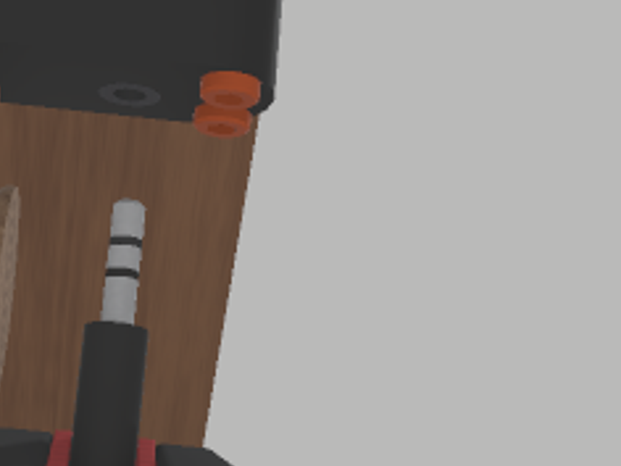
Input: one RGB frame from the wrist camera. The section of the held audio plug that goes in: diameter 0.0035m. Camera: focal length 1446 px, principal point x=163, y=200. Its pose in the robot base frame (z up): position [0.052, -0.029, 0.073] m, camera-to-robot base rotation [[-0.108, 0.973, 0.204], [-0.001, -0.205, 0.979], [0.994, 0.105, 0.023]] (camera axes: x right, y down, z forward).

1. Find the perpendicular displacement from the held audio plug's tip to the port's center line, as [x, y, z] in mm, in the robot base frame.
[3.2, 6.0, -1.4]

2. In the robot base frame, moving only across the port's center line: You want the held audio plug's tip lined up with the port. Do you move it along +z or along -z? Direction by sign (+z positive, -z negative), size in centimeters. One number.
-0.1

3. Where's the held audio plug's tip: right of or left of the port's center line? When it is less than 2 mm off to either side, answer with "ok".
ok

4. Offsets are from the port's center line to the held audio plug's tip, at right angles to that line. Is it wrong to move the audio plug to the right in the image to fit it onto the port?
Yes

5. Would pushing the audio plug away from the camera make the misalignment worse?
No

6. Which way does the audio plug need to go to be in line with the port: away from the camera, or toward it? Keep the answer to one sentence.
It needs to go away from the camera.

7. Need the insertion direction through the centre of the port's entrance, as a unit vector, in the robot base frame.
[-0.88, 0.48, 0.00]

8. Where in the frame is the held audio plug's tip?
x=129, y=202

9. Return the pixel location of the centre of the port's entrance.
x=129, y=94

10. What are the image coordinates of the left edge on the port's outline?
x=112, y=92

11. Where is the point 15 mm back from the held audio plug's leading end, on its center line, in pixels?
x=115, y=337

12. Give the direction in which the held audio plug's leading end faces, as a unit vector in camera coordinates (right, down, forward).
[0.09, -0.95, 0.29]

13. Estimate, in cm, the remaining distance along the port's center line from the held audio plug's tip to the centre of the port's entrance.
1.5 cm

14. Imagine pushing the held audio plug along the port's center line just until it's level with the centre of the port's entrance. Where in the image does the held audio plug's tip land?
x=143, y=74

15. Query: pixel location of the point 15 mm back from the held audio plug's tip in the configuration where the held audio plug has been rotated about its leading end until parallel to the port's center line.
x=115, y=337
